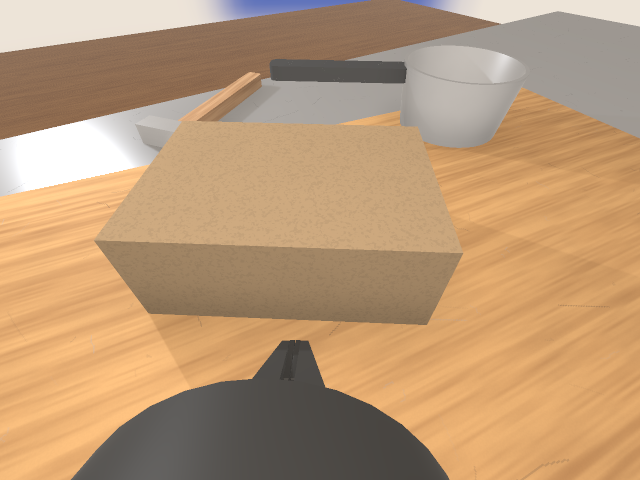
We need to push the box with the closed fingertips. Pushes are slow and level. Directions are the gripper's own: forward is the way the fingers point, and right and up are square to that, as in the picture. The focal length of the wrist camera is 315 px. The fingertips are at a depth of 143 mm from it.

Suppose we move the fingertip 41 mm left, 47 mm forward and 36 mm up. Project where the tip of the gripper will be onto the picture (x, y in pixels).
[230, 252]

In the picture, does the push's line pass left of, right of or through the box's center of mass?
Left of it

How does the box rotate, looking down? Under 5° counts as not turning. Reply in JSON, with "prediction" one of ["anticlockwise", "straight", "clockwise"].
{"prediction": "clockwise"}

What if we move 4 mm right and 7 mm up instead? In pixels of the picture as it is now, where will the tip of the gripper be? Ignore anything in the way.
[304, 336]

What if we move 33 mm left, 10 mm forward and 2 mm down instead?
[229, 344]
